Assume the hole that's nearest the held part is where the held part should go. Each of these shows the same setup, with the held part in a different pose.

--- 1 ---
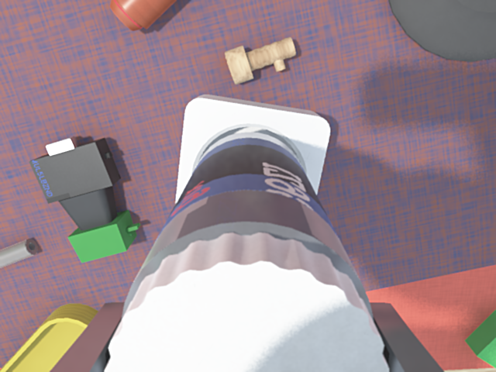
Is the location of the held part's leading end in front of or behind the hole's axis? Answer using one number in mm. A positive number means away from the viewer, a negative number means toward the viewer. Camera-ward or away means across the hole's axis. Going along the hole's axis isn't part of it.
0.0
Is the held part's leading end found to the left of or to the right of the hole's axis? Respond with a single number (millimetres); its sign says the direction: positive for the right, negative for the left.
0.0
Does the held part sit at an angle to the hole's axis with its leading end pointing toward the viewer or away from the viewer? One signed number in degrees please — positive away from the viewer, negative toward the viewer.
0
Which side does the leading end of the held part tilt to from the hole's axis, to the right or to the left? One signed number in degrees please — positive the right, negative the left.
0
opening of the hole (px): [249, 181]

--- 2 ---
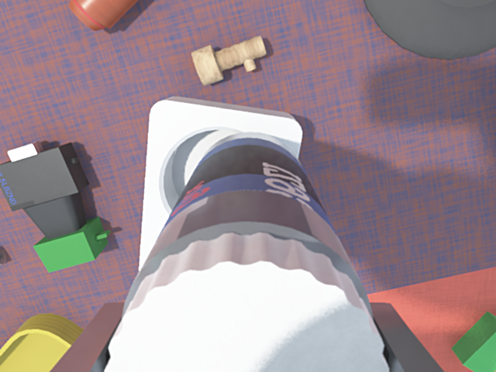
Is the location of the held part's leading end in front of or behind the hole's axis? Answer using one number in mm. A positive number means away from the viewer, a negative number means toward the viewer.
-2.2
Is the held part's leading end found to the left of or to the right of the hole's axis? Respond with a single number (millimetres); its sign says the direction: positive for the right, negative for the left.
14.9
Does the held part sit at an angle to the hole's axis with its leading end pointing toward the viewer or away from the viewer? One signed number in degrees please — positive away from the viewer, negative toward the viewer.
0
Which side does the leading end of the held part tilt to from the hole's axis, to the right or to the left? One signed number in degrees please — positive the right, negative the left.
0
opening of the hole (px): [219, 186]

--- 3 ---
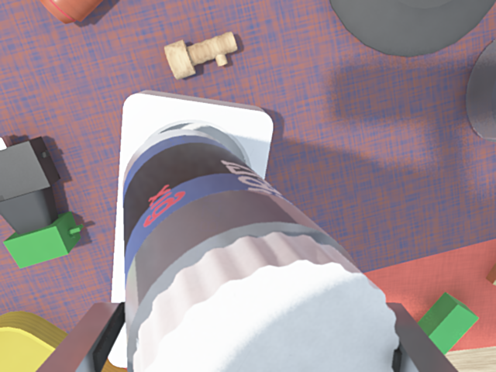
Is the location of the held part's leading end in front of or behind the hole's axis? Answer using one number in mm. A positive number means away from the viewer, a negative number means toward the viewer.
1.3
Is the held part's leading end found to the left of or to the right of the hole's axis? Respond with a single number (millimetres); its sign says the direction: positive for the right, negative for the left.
-4.6
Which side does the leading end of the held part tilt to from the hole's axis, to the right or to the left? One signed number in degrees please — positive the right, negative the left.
-13
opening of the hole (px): [193, 178]
